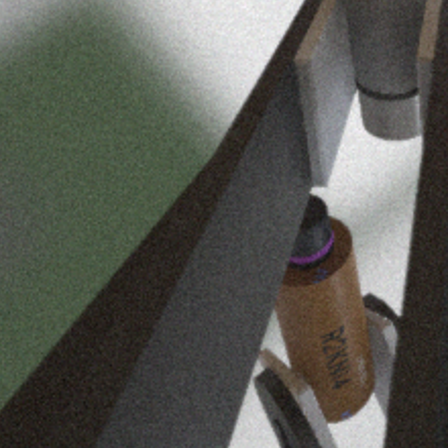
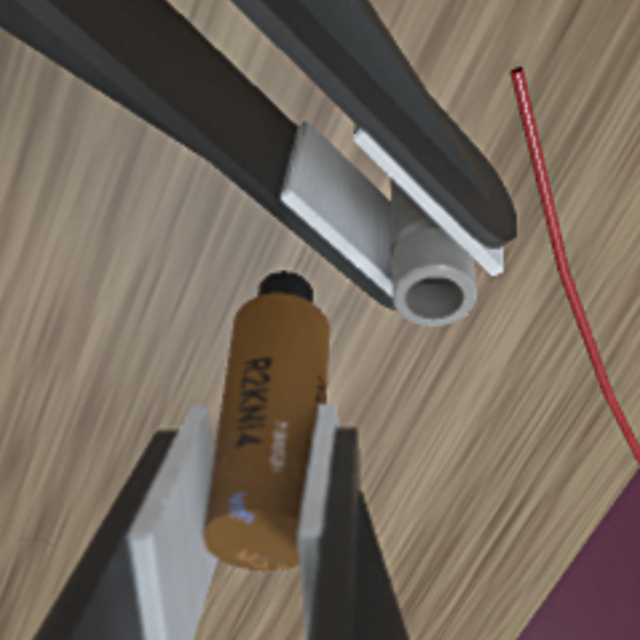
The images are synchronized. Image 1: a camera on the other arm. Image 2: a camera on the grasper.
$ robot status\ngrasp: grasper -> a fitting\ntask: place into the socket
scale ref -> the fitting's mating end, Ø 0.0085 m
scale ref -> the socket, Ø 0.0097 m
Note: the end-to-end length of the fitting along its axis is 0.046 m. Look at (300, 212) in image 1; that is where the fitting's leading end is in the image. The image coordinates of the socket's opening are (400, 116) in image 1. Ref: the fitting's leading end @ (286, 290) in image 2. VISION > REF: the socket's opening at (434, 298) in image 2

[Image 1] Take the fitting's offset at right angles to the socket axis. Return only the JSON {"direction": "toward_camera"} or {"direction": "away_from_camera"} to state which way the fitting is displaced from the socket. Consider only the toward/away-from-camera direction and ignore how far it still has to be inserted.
{"direction": "toward_camera"}

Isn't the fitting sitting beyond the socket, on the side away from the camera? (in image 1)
No

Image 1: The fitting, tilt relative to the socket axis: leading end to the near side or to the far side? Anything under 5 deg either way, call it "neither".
neither

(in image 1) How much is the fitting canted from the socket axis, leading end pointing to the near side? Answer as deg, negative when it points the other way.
-1.3

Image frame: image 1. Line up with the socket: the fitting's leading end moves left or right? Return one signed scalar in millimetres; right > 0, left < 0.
18.8

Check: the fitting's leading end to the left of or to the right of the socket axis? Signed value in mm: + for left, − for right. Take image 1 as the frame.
18.8
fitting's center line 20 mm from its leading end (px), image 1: (318, 294)
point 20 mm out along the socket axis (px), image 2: (439, 393)
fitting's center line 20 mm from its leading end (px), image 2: (276, 386)
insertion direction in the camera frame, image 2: [-0.03, -0.80, 0.60]
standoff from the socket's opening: 2.6 mm
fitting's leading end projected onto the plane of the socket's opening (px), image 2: (286, 279)
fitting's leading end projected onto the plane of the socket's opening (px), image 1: (297, 200)

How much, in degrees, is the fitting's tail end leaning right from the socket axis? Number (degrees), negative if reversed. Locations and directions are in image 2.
-0.8
